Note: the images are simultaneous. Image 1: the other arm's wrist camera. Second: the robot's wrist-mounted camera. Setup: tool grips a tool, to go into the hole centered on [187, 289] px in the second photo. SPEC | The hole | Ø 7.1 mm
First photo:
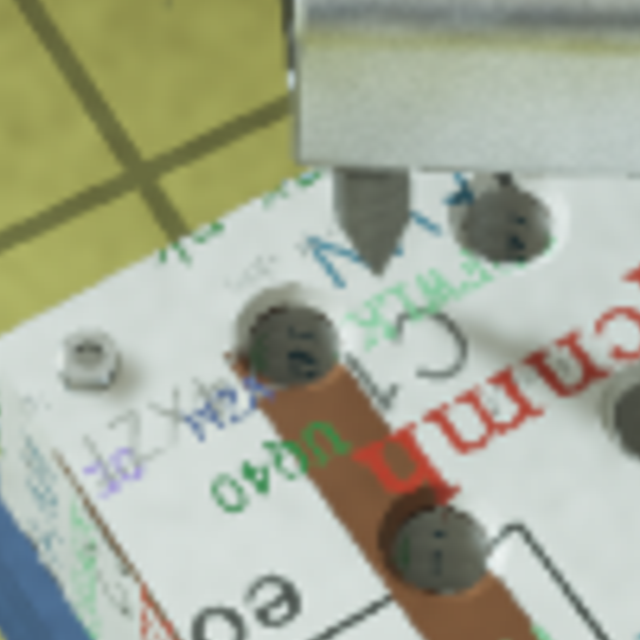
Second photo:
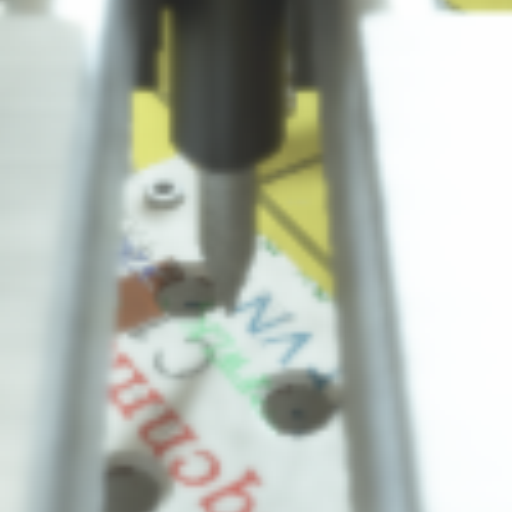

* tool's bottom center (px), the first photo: x=378, y=274
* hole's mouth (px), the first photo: x=294, y=337
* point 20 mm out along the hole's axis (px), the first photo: x=298, y=188
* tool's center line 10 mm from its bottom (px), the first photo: x=372, y=201
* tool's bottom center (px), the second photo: x=229, y=315
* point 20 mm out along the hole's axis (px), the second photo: x=184, y=137
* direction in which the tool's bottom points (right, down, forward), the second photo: [0.01, 0.91, 0.41]
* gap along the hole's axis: 2 mm
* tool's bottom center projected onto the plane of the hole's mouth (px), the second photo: x=228, y=330
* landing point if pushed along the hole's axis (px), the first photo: x=377, y=289
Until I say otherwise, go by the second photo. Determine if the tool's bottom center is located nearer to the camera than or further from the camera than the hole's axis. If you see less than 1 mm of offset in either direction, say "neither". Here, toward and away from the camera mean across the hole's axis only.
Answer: nearer
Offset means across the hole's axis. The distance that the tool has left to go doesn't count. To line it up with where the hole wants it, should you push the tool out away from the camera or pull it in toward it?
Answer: Push out
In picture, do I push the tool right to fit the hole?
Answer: No
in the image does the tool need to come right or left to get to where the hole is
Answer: left
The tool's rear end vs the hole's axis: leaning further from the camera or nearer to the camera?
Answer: further
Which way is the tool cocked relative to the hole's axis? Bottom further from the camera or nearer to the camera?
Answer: nearer
